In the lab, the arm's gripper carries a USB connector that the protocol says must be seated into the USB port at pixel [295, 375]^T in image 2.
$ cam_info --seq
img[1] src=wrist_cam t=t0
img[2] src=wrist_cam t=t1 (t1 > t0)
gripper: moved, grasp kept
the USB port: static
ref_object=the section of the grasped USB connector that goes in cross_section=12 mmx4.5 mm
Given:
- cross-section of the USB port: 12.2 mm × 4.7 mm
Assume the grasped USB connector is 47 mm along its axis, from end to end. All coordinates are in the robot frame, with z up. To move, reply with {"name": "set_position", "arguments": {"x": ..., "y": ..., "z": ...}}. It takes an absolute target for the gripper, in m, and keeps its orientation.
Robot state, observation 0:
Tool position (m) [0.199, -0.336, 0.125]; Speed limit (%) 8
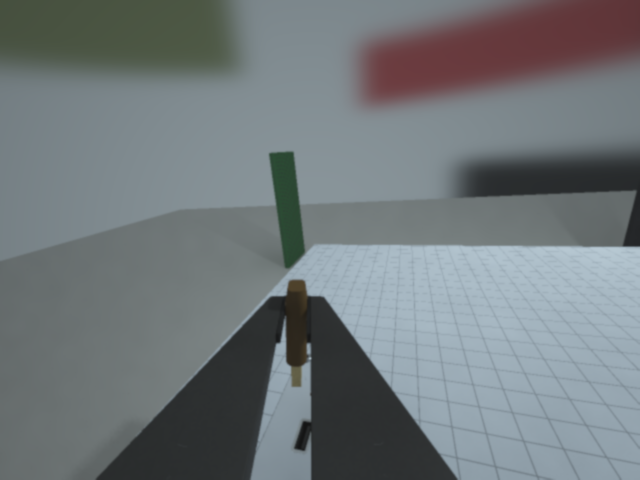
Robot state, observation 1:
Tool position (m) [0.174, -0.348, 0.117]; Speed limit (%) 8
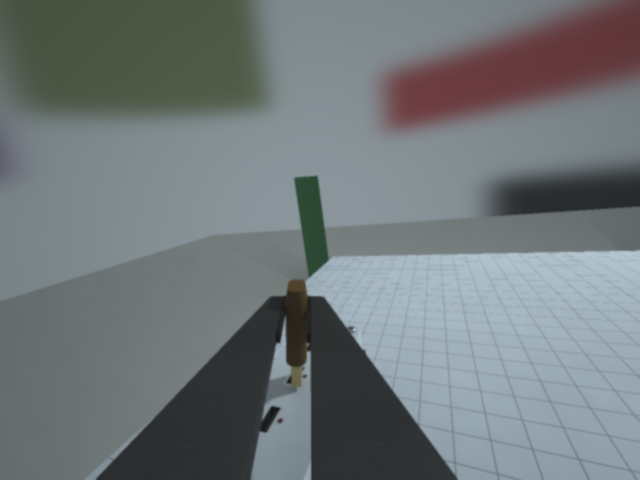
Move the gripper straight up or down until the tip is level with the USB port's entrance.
{"name": "set_position", "arguments": {"x": 0.174, "y": -0.348, "z": 0.115}}
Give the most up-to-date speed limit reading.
8%
